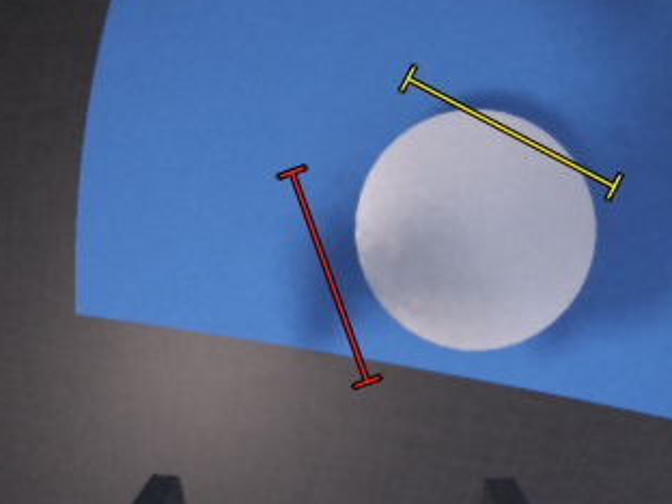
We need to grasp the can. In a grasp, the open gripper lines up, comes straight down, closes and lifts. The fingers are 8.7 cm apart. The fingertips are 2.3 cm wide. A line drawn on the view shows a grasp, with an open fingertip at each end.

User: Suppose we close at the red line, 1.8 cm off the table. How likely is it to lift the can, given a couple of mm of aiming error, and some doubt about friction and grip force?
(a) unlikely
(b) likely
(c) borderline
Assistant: a
